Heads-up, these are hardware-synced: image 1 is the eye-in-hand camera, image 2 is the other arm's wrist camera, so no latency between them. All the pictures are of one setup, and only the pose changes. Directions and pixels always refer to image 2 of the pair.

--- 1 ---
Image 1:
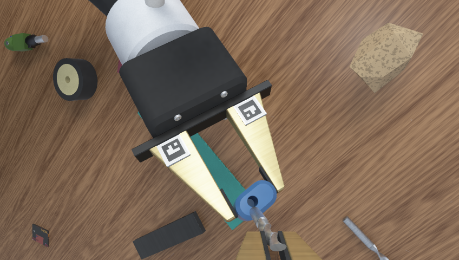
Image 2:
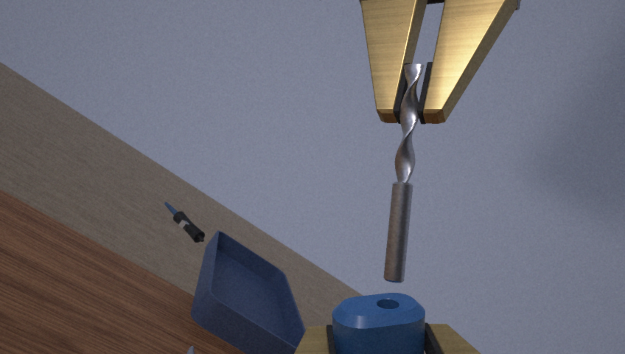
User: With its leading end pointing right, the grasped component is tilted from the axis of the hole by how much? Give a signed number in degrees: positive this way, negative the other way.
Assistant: -5

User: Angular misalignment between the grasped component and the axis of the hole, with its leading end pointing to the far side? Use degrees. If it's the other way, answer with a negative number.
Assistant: -14

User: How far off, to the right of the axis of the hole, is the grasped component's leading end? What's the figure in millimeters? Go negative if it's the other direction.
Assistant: 2

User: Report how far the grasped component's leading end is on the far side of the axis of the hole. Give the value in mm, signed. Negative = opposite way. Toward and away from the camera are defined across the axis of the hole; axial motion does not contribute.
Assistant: 6
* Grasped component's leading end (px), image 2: [393, 281]
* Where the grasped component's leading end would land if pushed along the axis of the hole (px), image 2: [393, 294]

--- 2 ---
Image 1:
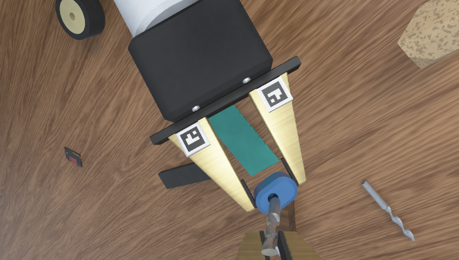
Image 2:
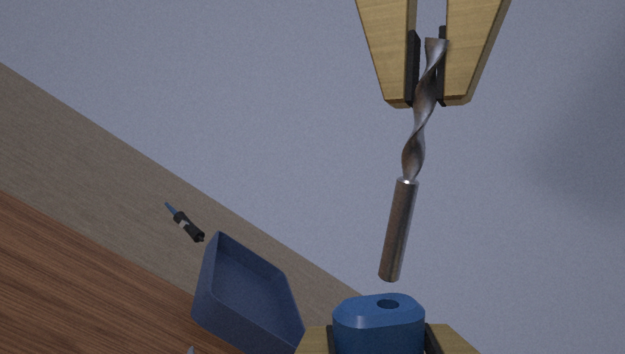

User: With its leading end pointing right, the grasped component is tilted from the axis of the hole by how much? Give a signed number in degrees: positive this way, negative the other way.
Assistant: -10

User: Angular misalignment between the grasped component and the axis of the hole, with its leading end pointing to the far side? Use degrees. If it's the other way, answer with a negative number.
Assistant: 3

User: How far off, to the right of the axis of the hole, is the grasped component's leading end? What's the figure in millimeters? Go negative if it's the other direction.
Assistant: 0

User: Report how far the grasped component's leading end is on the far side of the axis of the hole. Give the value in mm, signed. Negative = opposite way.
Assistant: 0
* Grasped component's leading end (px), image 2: [388, 278]
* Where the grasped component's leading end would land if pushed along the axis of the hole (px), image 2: [387, 303]

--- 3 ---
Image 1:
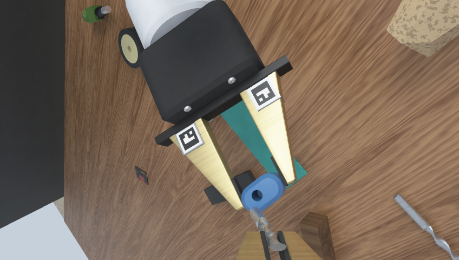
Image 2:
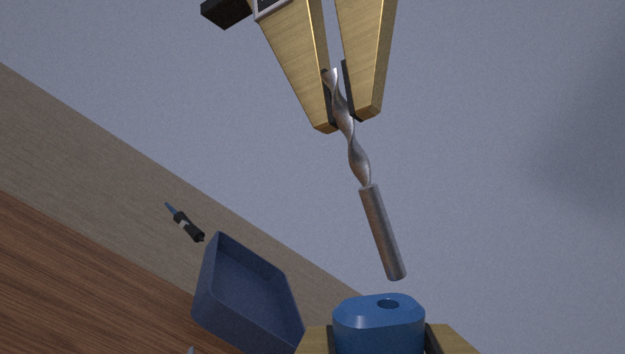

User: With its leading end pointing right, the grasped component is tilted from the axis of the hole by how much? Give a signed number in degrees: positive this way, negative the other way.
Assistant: 19

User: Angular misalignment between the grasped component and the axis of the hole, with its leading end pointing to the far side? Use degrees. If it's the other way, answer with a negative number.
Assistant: -6

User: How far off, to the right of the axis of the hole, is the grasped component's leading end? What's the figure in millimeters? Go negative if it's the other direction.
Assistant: 3

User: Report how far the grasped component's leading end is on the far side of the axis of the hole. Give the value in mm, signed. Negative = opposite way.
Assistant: 8
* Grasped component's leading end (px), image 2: [397, 278]
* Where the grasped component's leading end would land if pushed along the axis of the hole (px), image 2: [397, 292]

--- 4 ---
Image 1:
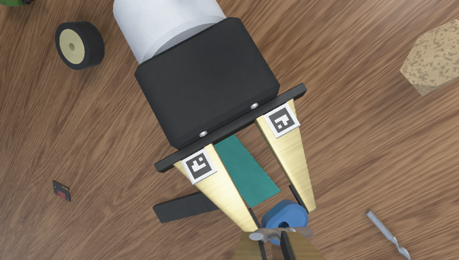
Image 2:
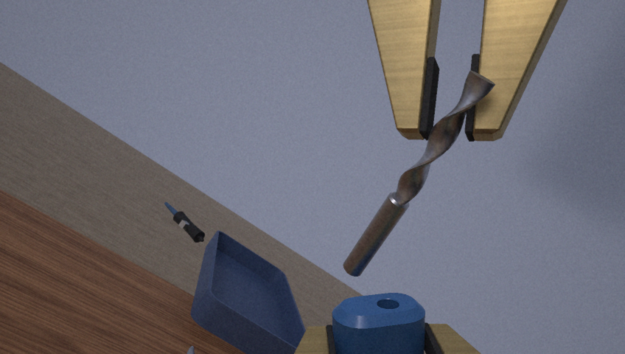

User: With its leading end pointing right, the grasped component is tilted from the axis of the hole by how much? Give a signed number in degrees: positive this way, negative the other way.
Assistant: -27

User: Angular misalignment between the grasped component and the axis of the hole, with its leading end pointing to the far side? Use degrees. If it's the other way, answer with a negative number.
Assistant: 24

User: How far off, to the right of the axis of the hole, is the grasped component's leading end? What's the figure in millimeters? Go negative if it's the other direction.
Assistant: -11

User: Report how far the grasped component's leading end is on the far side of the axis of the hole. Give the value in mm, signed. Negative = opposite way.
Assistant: 4
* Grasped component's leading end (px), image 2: [351, 269]
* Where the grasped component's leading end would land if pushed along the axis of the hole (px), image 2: [351, 295]

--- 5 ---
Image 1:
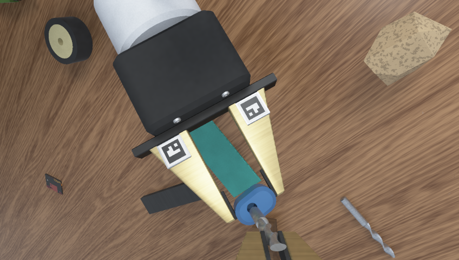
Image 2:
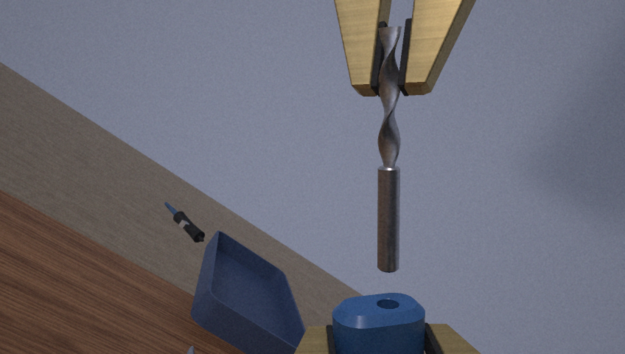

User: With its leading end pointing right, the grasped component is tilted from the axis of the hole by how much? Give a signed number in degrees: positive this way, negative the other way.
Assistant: 0

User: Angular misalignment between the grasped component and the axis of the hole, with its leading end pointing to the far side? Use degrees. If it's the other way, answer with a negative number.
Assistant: 0

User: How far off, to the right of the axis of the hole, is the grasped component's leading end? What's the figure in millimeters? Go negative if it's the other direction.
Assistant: 0

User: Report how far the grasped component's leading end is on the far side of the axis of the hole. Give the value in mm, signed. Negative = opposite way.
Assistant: 0
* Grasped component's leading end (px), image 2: [388, 269]
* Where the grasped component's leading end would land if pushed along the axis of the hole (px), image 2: [387, 303]
